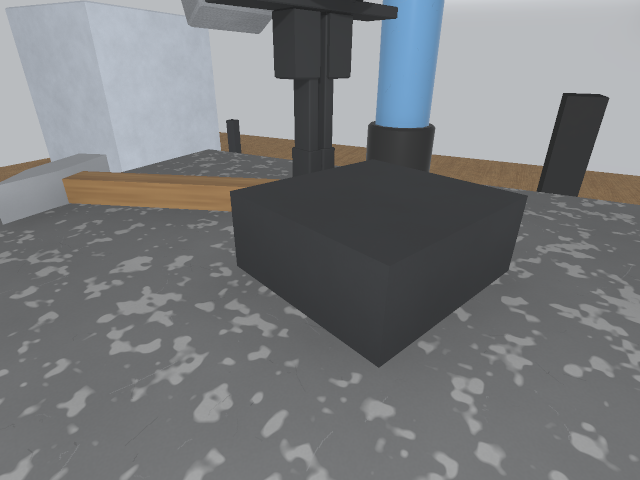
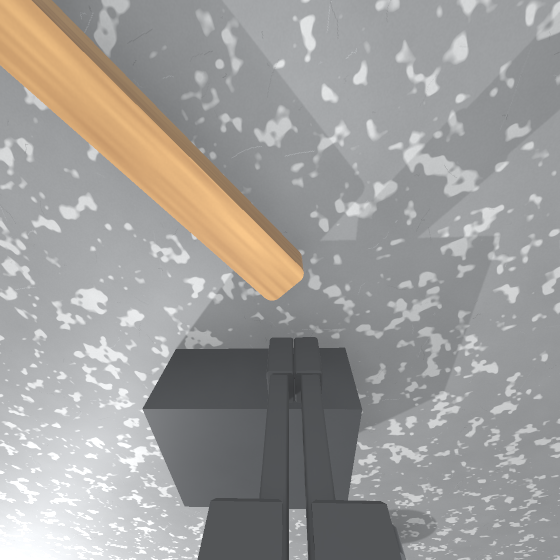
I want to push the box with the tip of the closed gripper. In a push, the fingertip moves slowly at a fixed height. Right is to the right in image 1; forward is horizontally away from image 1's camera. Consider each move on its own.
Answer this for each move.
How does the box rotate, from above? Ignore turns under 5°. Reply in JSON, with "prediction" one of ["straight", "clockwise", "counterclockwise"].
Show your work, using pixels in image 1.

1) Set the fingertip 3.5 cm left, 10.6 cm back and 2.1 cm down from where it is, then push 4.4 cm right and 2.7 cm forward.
Center of mass: [374, 232]
Path: [220, 306] to [329, 272]
Looking along the push, its line passes 0.1 cm right of the center of mass.
That leaves almost no lever to turn it.
Answer: {"prediction": "straight"}

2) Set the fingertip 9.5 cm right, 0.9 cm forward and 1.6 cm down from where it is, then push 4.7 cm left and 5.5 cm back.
Center of mass: [374, 232]
Path: [455, 200] to [401, 234]
Looking along the push, its line passes 0.2 cm left of the center of mass.
That leaves almost no lever to turn it.
Answer: {"prediction": "straight"}

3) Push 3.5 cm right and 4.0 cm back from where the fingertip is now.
Center of mass: [374, 232]
Path: [313, 178] to [378, 200]
Looking along the push, its line passes 2.0 cm left of the center of mass.
Pushing on the left turns it clockwise.
Answer: {"prediction": "clockwise"}
